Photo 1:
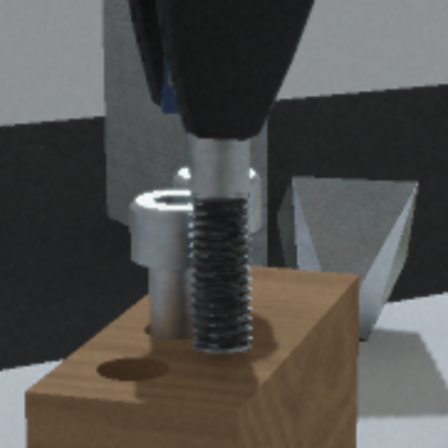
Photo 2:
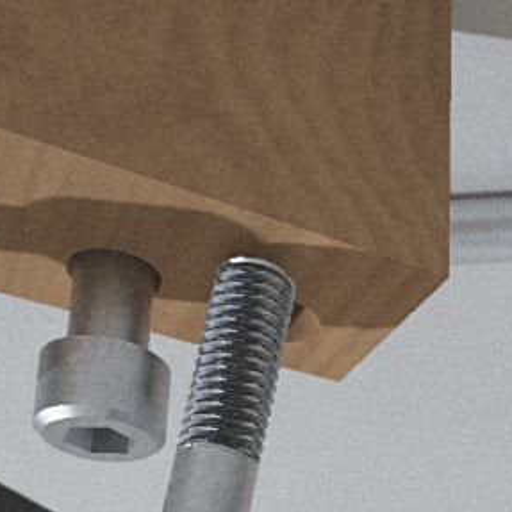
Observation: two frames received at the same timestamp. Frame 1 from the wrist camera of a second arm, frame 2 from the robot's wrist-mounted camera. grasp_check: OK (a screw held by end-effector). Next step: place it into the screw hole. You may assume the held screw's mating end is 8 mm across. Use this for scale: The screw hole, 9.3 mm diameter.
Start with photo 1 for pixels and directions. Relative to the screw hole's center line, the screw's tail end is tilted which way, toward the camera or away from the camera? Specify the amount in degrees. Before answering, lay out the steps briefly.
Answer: Tip at (222, 348)
20 mm back along its center line: (219, 193)
If it were straight, that would be at (221, 197)
The difference has a component of 5.0 px away from the camera
At about 1.83 px/mm, that's 5.0 / 1.83 = 2.7 mm
Its tail end leans asin(2.7 / 20) = 8° that way, so its tip points toward the camera
Answer: away, 8°
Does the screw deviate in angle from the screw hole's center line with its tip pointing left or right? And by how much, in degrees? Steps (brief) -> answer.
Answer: Tip at (222, 348)
20 mm back along its center line: (219, 193)
If it were straight, that would be at (221, 197)
The difference has a component of 0.9 px left
At about 7.97 px/mm, that's 0.9 / 7.97 = 0.1 mm
Its tail end leans asin(0.1 / 20) = 0° that way
Answer: 0°
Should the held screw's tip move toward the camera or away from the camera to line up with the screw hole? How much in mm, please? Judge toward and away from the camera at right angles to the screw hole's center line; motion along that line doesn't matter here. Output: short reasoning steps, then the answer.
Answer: Photo 1: tip at (222, 348), screw hole at (133, 369)
Photo 2: tip at (257, 277), screw hole at (277, 321)
Let g be the gap along the axis, d the offset away from photo 1's camera, and s the offset to the right in photo 1
s ≈ 11.3 mm
In photo 1 it looks 2.3 mm out along the axis: 0.95 g + 0.32 d - 0.01 s = 2.3
In photo 2 it looks -2.2 mm across the axis (right is positive): -1.0 d + 0.01 s = -2.2
Solving: g = 1.8 mm, d = 2.3 mm
Answer: toward, 2.3 mm
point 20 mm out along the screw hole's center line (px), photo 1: (130, 215)
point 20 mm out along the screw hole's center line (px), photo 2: (268, 493)
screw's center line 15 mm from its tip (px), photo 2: (227, 414)
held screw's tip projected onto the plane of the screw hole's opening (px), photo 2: (258, 261)
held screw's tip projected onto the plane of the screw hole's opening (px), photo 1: (222, 361)
